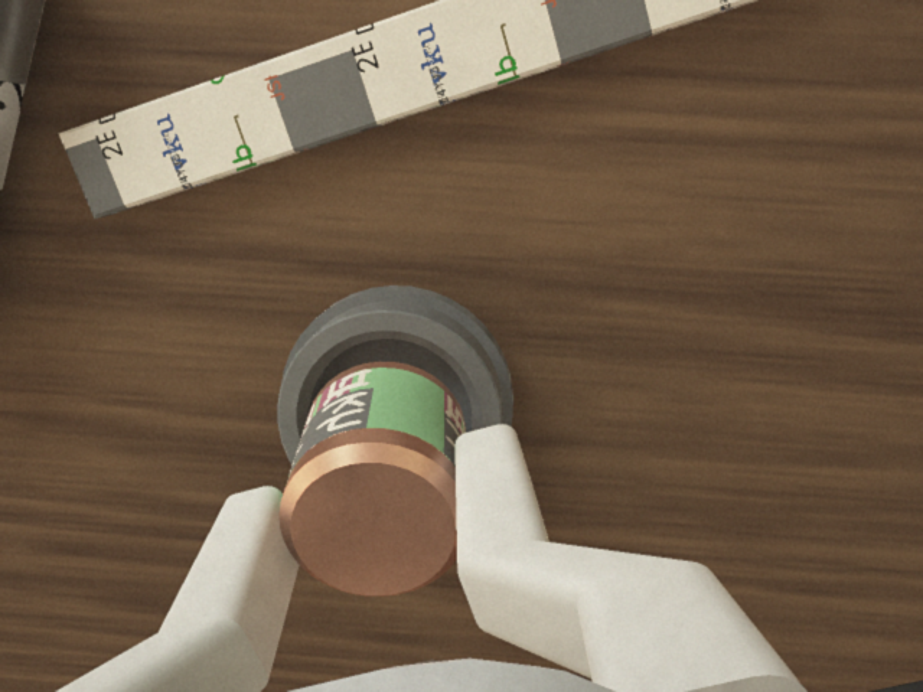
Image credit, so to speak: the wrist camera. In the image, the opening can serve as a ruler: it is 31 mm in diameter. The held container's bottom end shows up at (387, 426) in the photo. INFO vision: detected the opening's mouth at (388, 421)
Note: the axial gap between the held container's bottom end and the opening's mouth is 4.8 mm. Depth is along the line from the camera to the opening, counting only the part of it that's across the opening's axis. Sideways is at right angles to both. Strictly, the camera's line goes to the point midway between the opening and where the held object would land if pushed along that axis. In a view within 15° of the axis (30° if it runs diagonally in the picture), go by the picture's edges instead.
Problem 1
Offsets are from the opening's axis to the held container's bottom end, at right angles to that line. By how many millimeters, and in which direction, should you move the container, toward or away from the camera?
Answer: 1.0 mm away from the camera
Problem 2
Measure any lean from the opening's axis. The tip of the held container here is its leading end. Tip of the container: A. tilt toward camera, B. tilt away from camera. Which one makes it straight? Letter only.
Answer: B
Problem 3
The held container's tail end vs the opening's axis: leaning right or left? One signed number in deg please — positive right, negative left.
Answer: +8
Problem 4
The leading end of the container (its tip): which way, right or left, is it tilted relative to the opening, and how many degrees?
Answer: Left, 8°
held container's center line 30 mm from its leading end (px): (373, 530)
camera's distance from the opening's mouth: 14.8 cm
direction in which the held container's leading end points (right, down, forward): [-0.02, -0.43, 0.90]
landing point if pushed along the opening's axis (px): (391, 417)
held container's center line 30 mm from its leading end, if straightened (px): (356, 497)
